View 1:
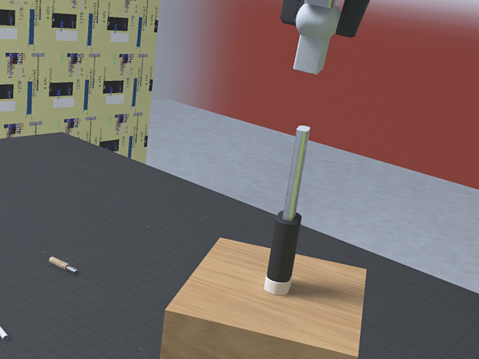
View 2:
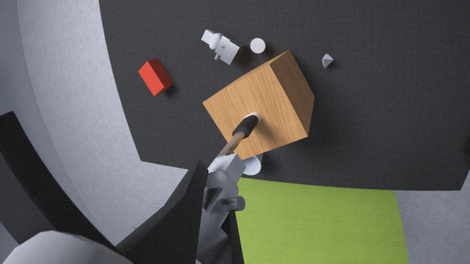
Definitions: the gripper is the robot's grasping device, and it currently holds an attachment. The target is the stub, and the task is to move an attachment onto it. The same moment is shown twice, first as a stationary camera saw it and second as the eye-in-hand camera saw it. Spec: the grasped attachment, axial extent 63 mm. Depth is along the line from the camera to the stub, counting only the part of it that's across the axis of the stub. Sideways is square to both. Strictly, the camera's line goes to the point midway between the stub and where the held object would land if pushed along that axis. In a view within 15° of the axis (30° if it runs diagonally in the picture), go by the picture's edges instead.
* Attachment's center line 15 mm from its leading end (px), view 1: x=315, y=36
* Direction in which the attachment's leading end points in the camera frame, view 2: [0.40, -0.52, 0.76]
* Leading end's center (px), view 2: x=230, y=163
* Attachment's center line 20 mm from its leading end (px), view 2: x=214, y=186
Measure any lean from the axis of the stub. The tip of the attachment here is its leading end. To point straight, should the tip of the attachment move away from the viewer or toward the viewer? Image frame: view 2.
away
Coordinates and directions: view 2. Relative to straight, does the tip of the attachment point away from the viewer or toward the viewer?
toward
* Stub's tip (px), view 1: x=303, y=128
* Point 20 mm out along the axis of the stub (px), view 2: x=208, y=175
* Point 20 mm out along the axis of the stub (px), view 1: x=311, y=82
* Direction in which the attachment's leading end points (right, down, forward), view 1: [-0.17, 0.91, 0.37]
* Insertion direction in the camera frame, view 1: [-0.13, 0.95, 0.29]
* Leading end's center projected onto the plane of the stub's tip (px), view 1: x=300, y=117
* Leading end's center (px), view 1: x=308, y=69
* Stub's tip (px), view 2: x=221, y=159
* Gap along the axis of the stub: 23 mm
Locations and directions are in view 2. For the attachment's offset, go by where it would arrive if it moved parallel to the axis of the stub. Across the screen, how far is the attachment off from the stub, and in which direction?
6 mm to the right
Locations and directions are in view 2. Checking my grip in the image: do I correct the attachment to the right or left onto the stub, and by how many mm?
Left, 6 mm
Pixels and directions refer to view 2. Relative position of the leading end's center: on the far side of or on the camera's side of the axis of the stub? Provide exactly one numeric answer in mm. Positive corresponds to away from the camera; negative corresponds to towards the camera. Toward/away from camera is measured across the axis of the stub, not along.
-23
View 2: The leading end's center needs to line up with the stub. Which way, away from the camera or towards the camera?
Away
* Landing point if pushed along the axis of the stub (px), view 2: x=243, y=144
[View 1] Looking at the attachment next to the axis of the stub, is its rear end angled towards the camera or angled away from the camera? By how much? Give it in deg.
Towards, 4.6 degrees
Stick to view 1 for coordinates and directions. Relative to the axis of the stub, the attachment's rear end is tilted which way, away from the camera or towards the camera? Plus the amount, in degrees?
Towards, 4.6 degrees
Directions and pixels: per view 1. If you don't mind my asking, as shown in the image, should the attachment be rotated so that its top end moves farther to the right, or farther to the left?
Its top end should move 2.9° farther to the left.
